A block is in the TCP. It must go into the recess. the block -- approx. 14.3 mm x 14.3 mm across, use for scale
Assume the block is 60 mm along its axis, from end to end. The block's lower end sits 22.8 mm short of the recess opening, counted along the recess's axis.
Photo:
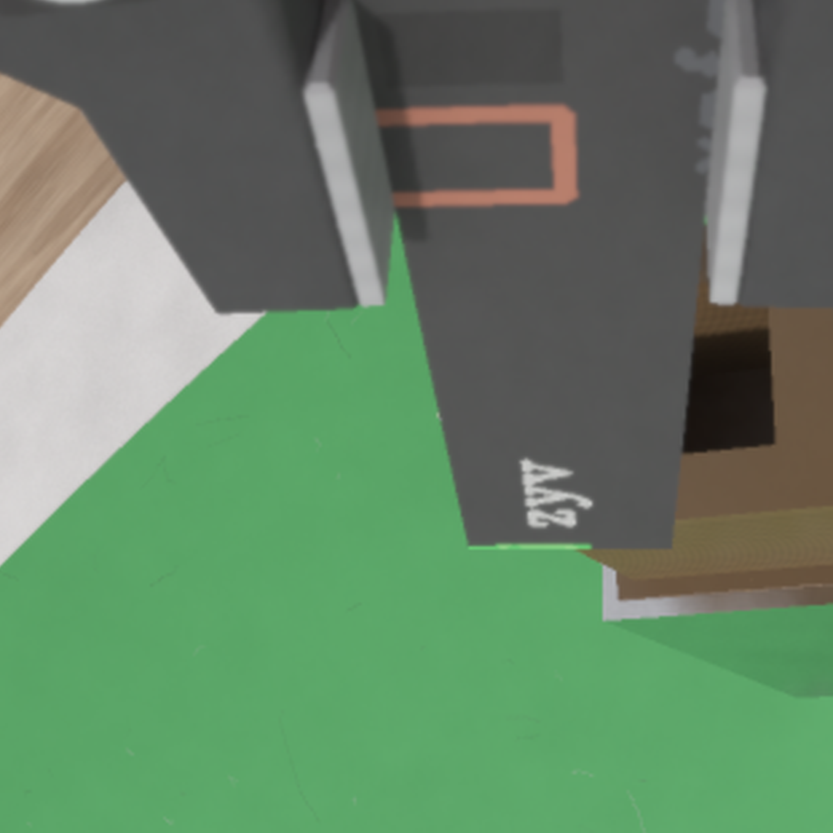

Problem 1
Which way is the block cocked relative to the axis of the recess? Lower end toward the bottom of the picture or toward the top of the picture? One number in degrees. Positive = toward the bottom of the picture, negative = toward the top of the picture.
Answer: +13

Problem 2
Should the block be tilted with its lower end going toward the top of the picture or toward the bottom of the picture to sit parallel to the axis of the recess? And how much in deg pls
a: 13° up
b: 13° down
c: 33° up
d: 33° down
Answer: a

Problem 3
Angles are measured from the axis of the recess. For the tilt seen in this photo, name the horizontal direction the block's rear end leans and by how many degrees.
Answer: Right, 19°

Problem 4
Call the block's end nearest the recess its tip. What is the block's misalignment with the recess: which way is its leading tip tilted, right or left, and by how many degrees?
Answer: Left, 19 degrees

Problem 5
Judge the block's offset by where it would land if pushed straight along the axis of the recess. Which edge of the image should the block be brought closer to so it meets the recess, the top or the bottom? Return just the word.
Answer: top

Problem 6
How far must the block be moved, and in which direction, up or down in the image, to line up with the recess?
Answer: 14.2 mm up

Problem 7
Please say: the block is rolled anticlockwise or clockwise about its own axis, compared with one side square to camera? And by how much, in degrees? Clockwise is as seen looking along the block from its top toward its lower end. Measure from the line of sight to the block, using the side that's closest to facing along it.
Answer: 3° clockwise

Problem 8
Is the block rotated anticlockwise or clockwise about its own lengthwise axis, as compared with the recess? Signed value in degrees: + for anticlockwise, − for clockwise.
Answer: +1

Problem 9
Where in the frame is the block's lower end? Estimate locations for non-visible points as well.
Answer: (571, 461)

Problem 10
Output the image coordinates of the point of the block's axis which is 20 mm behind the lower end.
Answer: (563, 306)

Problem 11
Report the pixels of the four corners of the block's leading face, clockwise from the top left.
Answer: (482, 383), (662, 383), (665, 545), (475, 546)

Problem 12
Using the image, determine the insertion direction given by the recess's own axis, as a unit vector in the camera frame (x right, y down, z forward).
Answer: [0.33, 0.12, 0.94]

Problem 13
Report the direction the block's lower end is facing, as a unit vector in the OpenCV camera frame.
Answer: [0.00, 0.35, 0.94]

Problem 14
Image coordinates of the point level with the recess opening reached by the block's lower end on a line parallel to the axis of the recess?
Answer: (663, 524)
